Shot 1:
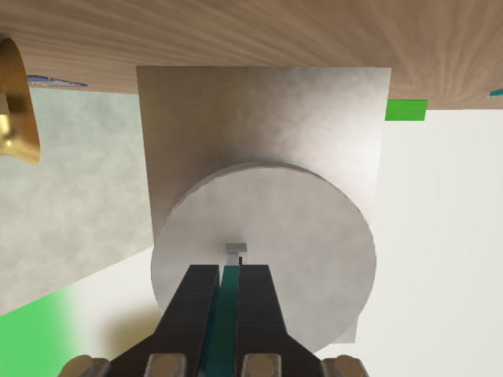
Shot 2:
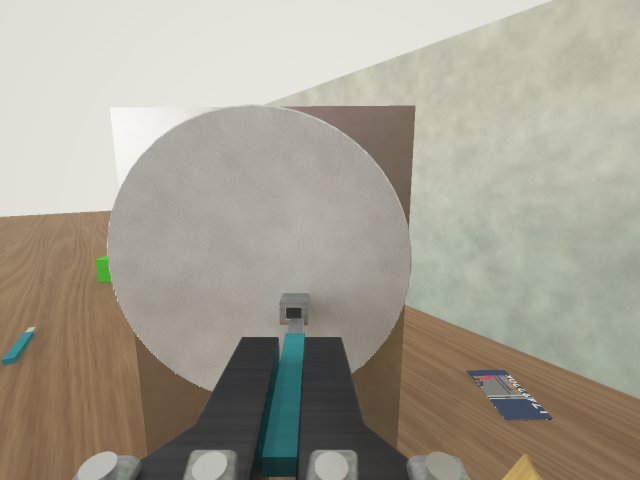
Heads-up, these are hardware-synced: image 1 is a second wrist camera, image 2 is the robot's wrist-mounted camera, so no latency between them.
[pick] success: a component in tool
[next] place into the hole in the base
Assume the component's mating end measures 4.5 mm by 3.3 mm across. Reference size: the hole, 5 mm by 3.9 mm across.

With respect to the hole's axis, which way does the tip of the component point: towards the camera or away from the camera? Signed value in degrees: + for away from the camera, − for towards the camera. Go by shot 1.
2.1
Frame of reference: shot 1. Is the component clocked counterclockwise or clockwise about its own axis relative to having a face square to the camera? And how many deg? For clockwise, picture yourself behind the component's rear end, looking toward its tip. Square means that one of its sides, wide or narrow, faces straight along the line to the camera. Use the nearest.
6.3° counterclockwise
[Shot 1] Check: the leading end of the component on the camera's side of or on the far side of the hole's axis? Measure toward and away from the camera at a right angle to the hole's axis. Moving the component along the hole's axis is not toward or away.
camera's side
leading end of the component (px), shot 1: (233, 256)
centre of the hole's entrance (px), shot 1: (236, 261)
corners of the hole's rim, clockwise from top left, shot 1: (230, 257), (242, 256), (242, 264), (230, 265)
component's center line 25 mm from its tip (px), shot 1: (229, 295)
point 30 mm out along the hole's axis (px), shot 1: (235, 313)
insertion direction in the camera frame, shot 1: [-0.04, -0.26, 0.97]
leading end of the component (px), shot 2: (296, 322)
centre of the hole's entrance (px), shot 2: (293, 313)
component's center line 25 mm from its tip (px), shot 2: (291, 370)
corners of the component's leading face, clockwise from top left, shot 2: (289, 318), (303, 318), (303, 327), (290, 327)
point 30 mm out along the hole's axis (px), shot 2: (281, 366)
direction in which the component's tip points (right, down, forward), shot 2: [0.00, -0.22, 0.98]
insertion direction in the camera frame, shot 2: [0.04, -0.18, 0.98]
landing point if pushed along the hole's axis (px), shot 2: (297, 321)
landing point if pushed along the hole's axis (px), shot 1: (233, 255)
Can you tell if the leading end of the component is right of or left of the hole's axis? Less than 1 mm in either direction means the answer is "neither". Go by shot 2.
right
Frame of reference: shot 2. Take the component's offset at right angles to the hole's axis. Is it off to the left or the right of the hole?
right
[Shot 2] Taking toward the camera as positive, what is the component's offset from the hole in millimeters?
-2 mm
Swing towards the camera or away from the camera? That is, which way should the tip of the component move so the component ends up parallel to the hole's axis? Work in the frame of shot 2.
away
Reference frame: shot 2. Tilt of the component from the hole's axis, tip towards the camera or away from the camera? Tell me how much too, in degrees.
1.7° towards
